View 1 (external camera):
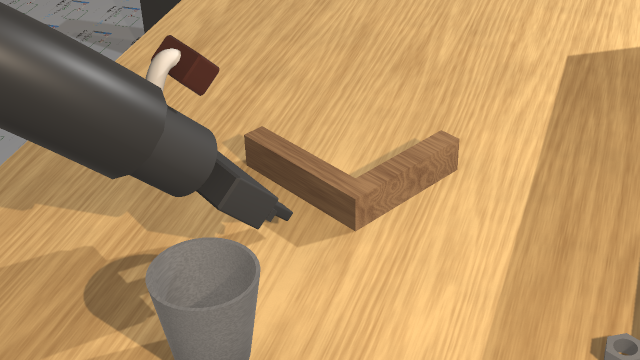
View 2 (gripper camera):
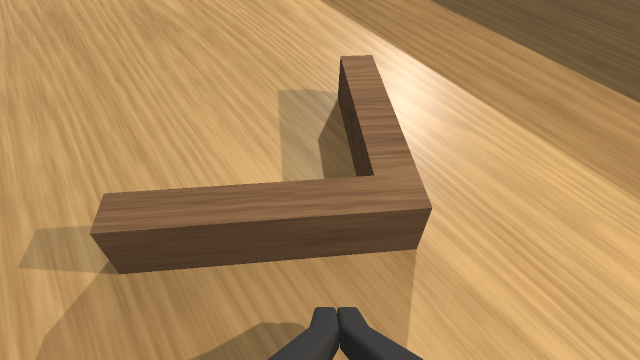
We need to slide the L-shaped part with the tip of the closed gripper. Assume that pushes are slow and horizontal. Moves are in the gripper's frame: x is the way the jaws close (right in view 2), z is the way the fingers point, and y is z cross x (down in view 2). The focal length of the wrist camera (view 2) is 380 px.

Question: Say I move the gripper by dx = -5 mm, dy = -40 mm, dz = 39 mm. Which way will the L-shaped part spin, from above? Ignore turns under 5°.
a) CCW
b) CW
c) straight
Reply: c

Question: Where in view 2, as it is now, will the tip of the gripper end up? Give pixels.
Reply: (322, 208)

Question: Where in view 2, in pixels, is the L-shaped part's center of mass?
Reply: (319, 175)

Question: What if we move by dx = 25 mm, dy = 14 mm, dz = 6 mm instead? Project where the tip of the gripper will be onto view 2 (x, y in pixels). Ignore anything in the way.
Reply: (394, 345)

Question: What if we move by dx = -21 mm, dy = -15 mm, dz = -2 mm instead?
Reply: (282, 283)

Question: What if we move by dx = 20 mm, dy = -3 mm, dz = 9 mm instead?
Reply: (381, 302)
